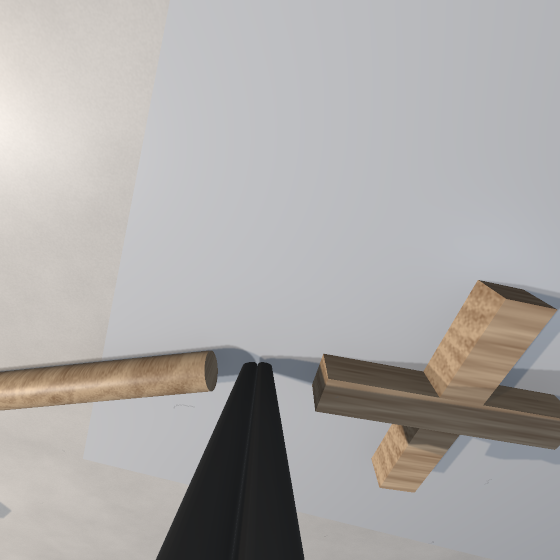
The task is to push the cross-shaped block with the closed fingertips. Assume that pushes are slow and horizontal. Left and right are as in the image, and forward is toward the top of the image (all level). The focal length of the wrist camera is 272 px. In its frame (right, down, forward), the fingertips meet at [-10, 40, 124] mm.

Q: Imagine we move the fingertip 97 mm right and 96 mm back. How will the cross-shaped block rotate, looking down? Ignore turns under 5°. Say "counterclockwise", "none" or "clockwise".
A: counterclockwise

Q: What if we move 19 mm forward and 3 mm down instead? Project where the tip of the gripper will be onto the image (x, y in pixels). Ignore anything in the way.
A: [256, 328]

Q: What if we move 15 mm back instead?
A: [258, 391]
